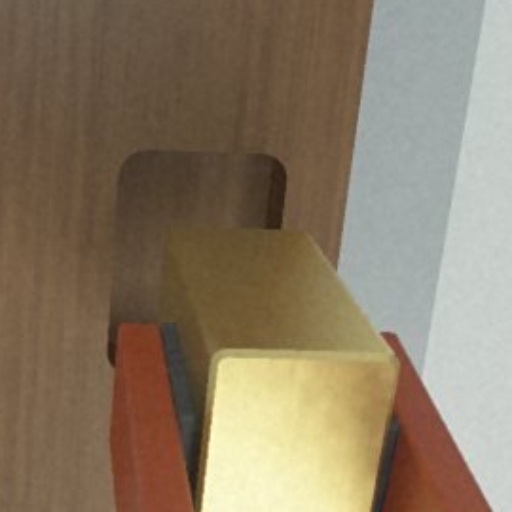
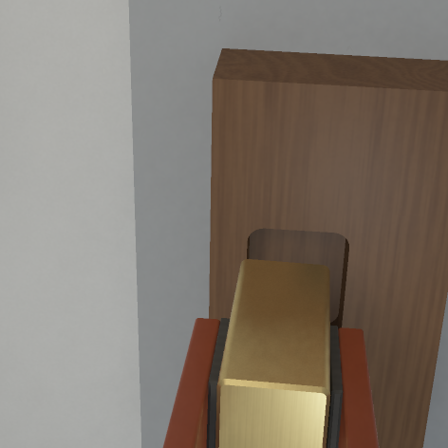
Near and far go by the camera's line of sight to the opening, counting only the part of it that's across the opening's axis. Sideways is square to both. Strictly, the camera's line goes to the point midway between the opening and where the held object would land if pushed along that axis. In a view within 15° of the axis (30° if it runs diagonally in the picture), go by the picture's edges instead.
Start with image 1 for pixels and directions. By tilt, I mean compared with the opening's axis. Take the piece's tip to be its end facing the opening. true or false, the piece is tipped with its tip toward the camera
true
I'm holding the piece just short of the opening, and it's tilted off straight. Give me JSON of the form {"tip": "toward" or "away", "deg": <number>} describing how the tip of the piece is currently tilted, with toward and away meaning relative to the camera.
{"tip": "toward", "deg": 2.7}
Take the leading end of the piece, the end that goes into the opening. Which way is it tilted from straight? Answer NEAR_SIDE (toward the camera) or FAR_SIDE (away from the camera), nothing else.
NEAR_SIDE
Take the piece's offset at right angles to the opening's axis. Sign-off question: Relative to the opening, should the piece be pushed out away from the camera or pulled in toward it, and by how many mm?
In toward the camera, 4.4 mm
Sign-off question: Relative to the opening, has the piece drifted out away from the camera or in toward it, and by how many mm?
Out away from the camera, 4.4 mm
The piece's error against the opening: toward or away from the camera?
Away
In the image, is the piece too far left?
No
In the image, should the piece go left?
Yes
